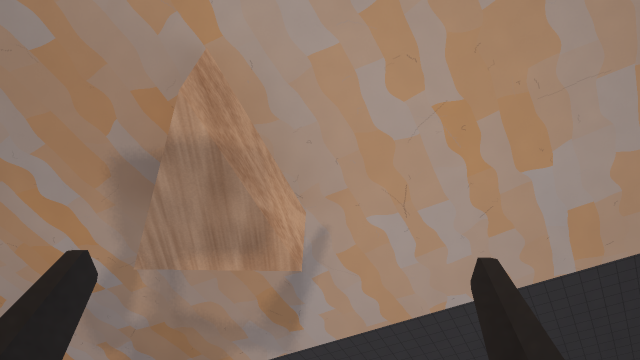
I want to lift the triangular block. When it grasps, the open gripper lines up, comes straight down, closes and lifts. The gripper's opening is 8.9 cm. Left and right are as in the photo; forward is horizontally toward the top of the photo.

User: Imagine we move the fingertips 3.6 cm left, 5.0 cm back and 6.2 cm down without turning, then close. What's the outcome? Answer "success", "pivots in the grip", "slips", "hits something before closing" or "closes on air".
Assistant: closes on air

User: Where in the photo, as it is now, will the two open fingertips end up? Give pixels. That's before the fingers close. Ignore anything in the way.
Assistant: [108, 232] and [322, 235]

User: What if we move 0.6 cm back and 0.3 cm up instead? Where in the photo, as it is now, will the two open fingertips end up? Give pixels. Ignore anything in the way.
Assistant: [95, 286] and [472, 294]
